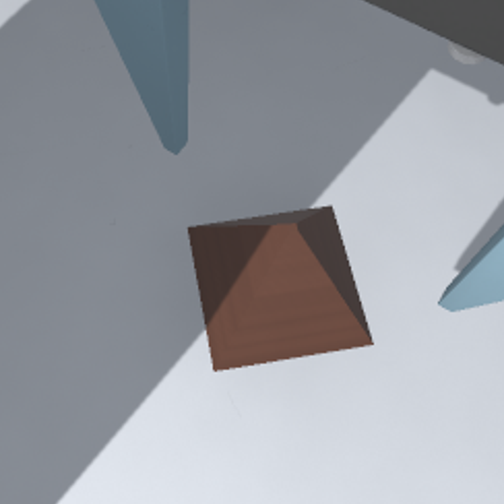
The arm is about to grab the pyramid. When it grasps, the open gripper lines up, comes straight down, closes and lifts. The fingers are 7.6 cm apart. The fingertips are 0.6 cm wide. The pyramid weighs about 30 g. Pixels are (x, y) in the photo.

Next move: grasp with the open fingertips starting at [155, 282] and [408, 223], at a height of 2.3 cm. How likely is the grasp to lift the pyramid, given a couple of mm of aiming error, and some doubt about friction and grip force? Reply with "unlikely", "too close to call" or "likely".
too close to call
